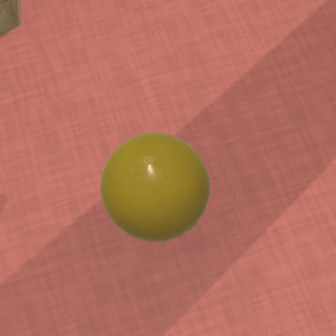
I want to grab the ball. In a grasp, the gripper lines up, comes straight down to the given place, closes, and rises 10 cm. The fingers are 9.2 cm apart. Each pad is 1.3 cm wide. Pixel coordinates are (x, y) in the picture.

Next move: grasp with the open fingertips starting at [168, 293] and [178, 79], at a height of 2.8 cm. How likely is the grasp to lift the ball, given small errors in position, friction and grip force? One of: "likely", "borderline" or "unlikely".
borderline
